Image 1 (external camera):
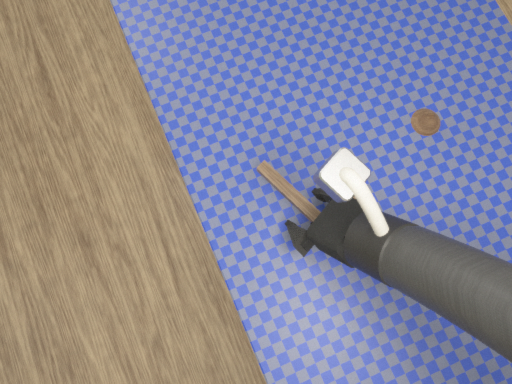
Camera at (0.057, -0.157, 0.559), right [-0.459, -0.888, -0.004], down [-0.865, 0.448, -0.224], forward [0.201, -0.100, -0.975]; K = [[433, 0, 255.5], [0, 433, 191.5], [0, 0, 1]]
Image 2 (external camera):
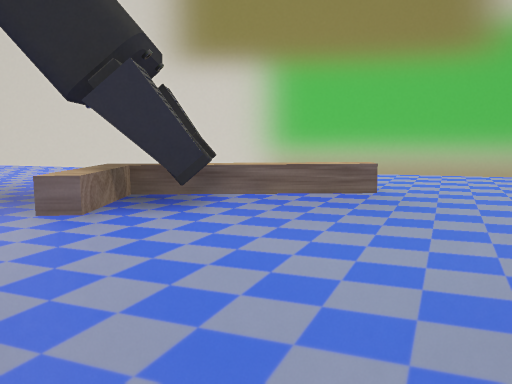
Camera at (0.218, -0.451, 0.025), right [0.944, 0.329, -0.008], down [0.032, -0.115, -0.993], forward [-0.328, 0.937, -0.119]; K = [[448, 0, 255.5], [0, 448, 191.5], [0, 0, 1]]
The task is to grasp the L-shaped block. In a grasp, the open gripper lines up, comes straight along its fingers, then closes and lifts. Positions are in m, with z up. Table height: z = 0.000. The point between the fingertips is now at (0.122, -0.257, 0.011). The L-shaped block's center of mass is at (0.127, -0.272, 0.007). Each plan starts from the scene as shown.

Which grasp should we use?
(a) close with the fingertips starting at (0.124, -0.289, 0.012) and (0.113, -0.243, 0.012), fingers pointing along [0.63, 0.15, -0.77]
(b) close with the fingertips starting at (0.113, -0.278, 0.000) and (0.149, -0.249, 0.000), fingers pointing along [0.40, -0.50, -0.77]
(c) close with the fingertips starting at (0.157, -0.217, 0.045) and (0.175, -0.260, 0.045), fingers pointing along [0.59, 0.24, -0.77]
(a)

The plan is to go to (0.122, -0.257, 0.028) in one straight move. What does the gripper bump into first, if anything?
Nothing

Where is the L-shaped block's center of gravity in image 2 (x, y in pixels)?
(197, 180)

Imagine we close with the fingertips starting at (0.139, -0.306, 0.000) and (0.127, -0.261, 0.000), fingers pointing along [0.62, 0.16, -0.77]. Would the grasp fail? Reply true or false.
true

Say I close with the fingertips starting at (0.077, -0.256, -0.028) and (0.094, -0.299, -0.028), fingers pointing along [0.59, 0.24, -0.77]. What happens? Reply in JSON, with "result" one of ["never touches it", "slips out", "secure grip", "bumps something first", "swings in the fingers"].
{"result": "bumps something first"}

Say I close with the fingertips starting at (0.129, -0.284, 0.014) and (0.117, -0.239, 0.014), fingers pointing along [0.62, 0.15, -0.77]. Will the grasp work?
Yes

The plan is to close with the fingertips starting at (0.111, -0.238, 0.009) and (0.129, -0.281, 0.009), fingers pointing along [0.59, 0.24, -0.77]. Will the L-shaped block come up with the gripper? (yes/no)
yes

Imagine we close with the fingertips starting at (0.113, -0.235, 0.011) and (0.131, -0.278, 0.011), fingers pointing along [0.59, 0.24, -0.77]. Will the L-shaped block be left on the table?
No.

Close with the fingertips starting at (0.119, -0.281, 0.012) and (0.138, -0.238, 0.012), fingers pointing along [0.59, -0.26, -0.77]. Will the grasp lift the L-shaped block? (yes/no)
no

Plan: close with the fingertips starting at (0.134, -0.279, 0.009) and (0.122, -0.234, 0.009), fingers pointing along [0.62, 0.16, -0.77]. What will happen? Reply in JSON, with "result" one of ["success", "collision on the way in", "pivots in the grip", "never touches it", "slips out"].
{"result": "success"}

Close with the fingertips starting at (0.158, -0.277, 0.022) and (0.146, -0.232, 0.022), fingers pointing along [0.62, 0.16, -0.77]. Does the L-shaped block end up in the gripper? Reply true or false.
false

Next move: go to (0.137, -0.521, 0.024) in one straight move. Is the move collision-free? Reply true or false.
false
